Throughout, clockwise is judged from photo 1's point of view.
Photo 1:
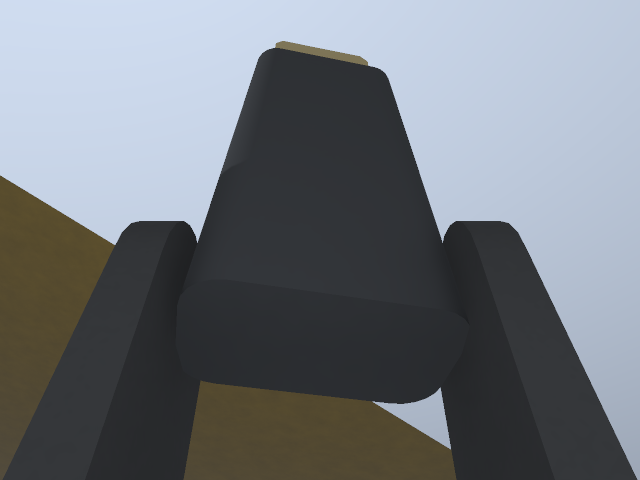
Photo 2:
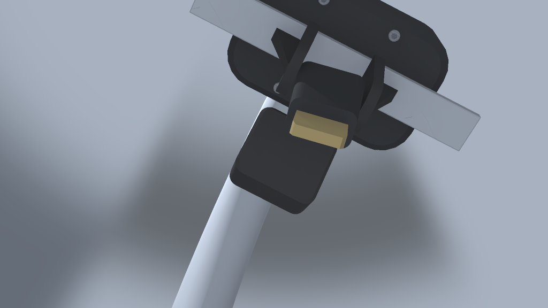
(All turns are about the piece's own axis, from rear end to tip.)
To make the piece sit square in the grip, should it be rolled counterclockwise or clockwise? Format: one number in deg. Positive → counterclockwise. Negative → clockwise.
11.6
